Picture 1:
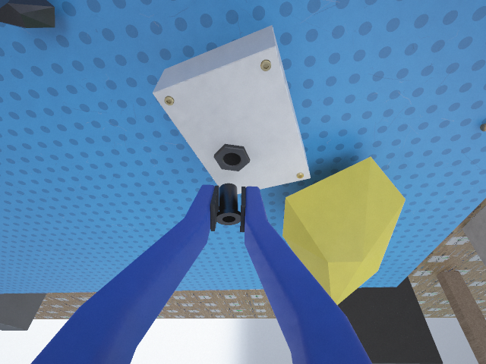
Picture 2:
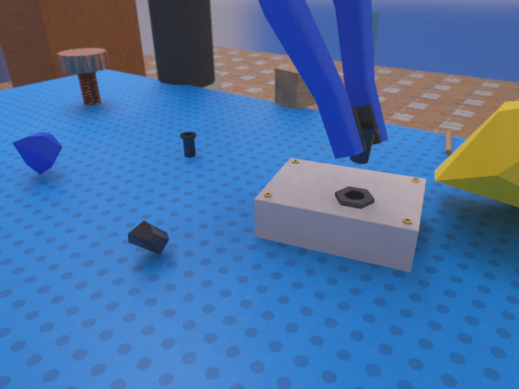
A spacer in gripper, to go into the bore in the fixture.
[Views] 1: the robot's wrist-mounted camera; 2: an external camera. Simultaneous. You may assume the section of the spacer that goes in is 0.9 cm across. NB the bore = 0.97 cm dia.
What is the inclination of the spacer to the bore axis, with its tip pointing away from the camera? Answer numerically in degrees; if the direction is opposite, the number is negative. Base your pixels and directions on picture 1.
-4
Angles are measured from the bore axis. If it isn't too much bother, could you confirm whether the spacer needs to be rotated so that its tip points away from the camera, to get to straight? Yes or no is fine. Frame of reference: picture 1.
Yes
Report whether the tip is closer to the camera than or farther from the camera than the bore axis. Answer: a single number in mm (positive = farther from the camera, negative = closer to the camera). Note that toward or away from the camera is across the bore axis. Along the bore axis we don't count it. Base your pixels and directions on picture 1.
+0.8
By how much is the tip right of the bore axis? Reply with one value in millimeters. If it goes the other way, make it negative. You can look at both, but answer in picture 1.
-0.8
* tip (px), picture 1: (228, 188)
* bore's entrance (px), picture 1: (231, 160)
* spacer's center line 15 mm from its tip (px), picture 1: (228, 214)
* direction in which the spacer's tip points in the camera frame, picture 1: [-0.05, -0.80, 0.59]
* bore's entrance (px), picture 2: (354, 194)
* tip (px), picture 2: (358, 160)
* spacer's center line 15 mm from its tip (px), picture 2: (365, 130)
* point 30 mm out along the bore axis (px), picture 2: (360, 139)
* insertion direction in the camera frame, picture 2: [0.01, 0.88, 0.47]
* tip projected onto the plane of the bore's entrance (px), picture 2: (355, 195)
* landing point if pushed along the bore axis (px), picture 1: (230, 161)
